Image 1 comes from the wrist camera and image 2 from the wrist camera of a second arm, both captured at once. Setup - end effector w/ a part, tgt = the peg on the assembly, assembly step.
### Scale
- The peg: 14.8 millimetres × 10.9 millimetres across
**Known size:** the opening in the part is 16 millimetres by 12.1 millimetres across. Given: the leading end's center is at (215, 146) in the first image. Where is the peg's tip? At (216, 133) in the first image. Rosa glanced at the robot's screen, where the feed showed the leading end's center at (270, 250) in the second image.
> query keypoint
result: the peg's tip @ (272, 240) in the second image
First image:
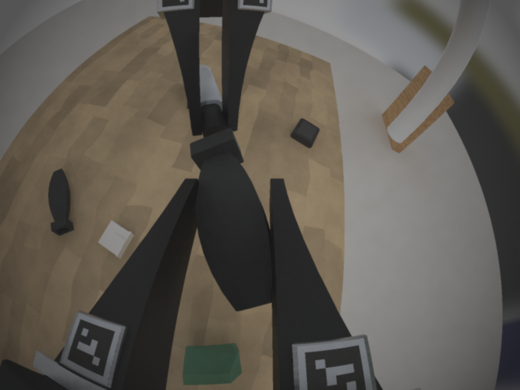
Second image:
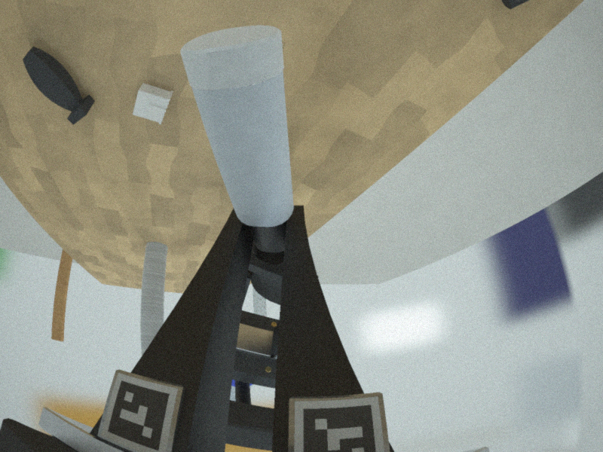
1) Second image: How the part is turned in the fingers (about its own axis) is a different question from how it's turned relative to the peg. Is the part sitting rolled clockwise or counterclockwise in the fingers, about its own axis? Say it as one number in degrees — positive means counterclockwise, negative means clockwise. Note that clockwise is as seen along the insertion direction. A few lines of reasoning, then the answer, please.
Across its leading end, its midline runs from (248, 242) to (294, 259)
Square in the fingers, that would run from (246, 246) to (295, 255)
So it's rolled about 12° counterclockwise
Answer: 12
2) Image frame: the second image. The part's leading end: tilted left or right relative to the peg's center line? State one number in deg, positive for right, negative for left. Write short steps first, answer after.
Leading end at (270, 250)
50 mm back along its center line: (277, 287)
If it were straight, that would be at (281, 287)
The difference has a component of 4.0 px left
At about 1.59 px/mm, that's 4.0 / 1.59 = 2.5 mm
Its tail end leans asin(2.5 / 50) = 3° that way, so its leading end points right
Answer: 3
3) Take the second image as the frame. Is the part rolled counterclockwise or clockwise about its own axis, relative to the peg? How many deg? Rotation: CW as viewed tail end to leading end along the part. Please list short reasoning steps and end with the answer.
Across its leading end, its midline runs from (248, 242) to (294, 259)
Matched to the peg, that would run from (246, 248) to (296, 253)
So it's rolled about 17° counterclockwise
Answer: 17 degrees counterclockwise
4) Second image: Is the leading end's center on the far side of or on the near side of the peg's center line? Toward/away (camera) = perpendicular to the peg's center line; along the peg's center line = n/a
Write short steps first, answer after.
The second image: leading end at (270, 250), peg at (272, 240)
The first image: leading end at (215, 146), peg at (216, 133)
Let g be the gap along the axis, d the offset away from the second image's camera, and s the offset to the right in the second image
s ≈ -1.8 mm
In the second image it looks 4.3 mm out along the axis: 0.51 g - 0.86 d - 0.01 s = 4.3
In the first image it looks 6.8 mm out along the axis: 0.68 g + 0.64 d + 0.36 s = 6.8
Solving: g = 10.0 mm, d = 1.0 mm
Answer: far side
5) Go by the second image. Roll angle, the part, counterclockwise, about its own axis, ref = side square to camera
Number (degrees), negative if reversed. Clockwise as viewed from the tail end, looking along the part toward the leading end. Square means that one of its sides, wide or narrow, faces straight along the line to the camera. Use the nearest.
33
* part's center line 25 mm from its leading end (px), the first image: (223, 184)
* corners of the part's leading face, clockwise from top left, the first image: (188, 143), (230, 126), (240, 150), (203, 164)
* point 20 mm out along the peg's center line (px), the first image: (223, 159)
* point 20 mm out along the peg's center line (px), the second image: (277, 260)
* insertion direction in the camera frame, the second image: [-0.03, -0.54, -0.84]
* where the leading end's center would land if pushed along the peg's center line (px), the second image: (267, 239)
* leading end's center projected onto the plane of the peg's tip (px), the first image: (212, 134)
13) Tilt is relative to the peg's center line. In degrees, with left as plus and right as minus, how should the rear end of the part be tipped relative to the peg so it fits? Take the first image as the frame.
-3°
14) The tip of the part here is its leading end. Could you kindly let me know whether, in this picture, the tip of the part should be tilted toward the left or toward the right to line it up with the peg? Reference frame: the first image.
The tip should be tilted toward the left.
